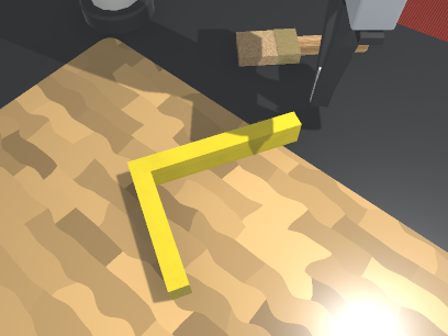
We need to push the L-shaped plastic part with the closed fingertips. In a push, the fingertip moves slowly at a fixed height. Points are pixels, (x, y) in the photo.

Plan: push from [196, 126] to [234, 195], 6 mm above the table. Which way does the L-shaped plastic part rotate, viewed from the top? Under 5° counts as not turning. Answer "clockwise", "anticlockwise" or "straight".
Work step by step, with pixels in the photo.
In the photo, it goes mostly down.
The center of mass is at [196, 181].
The push's line passes right of the center of mass.
Pushing down, right of the center of mass, turns it clockwise.
Answer: clockwise
